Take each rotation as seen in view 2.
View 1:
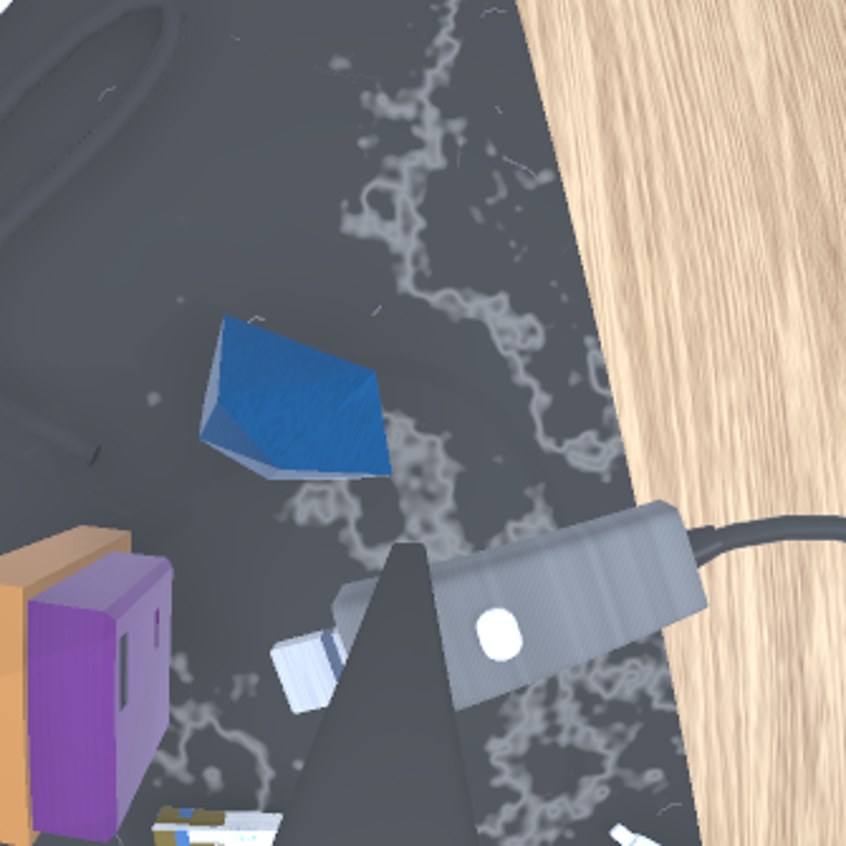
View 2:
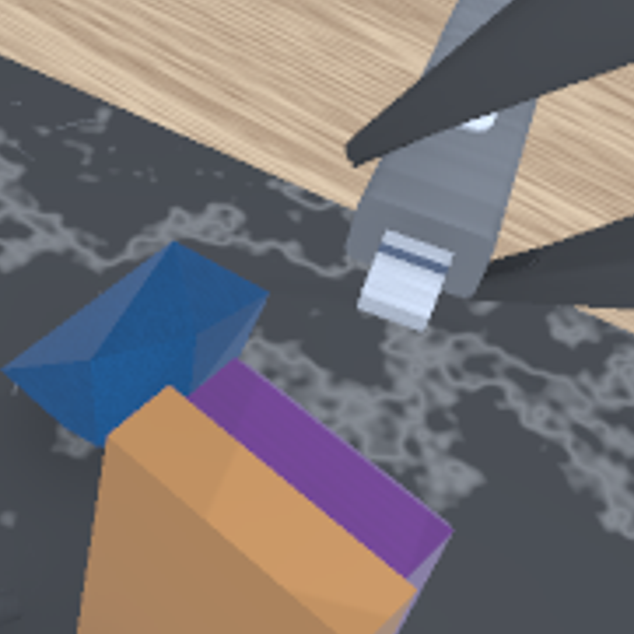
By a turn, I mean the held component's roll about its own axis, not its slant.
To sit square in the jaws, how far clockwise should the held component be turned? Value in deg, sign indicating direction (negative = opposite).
29.9
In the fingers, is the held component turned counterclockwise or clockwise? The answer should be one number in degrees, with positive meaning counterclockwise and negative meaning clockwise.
29.9
